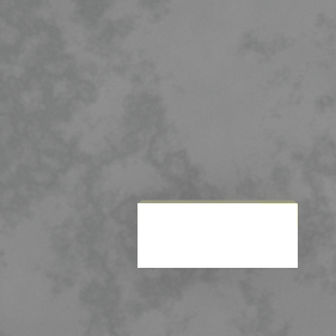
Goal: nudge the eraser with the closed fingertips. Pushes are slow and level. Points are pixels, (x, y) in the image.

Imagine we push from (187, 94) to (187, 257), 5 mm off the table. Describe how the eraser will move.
It slides, and turns counterclockwise by about 30° (seen from above).
